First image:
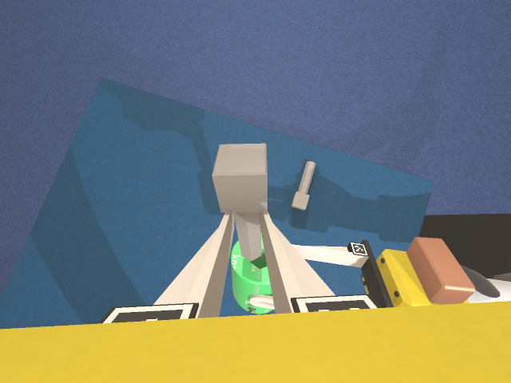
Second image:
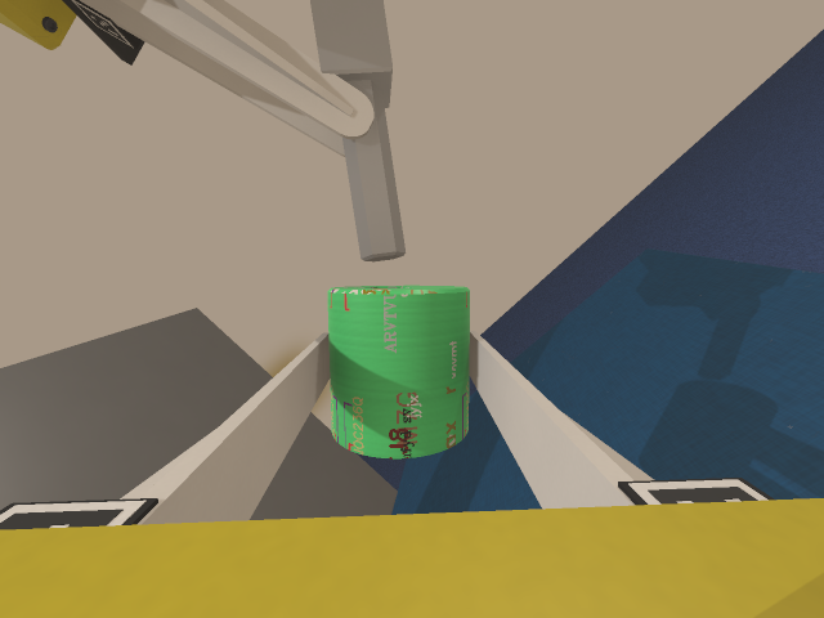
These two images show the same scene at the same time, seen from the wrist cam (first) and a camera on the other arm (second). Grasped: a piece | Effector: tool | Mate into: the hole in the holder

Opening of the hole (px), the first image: (261, 258)
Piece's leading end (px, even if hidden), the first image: (251, 251)
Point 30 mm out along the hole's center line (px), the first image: (262, 236)
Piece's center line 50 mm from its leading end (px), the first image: (247, 216)
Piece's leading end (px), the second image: (384, 258)
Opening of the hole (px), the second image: (389, 287)
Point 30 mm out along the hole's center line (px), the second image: (388, 212)
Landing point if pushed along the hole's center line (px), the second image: (384, 286)
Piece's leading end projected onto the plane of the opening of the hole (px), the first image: (251, 259)
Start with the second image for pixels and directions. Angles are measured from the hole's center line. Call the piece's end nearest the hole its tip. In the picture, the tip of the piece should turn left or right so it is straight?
left
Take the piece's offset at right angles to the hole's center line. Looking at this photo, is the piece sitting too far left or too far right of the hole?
It's sitting too far left.
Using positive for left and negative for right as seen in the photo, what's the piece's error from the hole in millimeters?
+2.1 mm
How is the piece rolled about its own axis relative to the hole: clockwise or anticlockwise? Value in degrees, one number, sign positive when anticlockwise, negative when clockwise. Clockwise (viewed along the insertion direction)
5
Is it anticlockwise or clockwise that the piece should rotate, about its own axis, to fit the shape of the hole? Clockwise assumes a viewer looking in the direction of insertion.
Clockwise
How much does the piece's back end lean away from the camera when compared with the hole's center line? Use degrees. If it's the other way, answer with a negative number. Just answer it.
4
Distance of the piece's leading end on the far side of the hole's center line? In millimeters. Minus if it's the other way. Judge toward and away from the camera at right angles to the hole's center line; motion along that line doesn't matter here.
8.8
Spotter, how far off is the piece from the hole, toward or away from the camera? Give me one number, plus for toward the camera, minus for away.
-8.8 mm
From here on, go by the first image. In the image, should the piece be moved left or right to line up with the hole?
Right
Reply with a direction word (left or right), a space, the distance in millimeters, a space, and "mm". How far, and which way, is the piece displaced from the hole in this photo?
left 8.8 mm
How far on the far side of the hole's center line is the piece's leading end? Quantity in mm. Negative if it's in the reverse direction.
-2.0
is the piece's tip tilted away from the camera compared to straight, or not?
yes
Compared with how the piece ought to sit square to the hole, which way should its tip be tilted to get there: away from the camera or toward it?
Toward it
